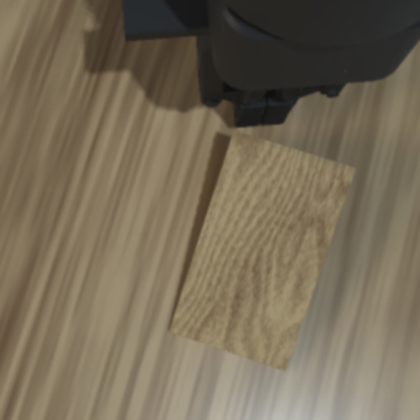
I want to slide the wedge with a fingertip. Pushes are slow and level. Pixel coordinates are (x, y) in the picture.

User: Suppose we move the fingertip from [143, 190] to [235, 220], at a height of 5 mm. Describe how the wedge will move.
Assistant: It slides along with almost no turn.
